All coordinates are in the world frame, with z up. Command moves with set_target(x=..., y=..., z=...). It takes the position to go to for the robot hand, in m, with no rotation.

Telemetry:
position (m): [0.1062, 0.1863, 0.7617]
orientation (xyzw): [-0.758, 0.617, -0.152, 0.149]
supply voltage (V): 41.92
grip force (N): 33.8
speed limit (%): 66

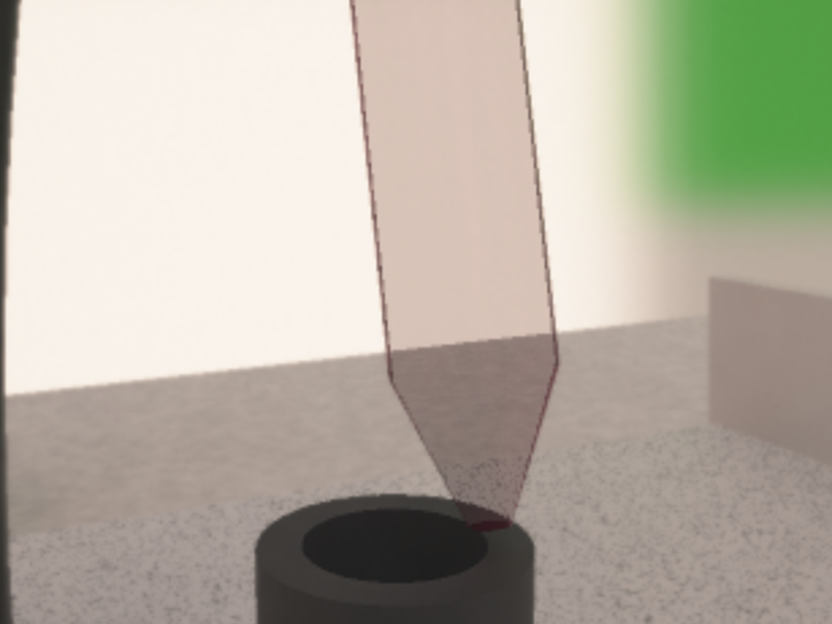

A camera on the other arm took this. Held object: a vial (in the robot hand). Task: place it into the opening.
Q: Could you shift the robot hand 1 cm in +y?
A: set_target(x=0.1062, y=0.1963, z=0.7617)
